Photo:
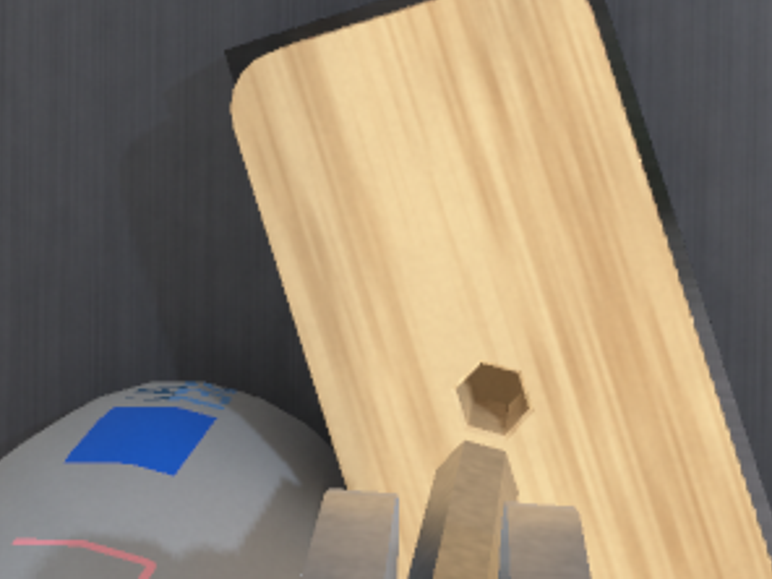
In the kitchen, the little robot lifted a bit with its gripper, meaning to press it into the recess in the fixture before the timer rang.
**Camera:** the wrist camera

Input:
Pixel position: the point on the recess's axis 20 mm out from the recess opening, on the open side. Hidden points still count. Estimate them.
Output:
(474, 488)
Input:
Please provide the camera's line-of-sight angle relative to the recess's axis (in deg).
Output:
21
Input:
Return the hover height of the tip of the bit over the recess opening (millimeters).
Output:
18.1
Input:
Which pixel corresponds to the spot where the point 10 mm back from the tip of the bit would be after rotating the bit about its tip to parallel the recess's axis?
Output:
(467, 533)
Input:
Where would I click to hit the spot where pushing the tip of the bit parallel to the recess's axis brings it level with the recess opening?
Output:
(493, 400)
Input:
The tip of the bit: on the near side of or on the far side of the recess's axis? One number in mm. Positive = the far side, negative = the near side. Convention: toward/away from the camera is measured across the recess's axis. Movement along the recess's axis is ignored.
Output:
-0.1
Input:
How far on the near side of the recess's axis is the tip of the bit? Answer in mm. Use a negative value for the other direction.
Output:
0.1
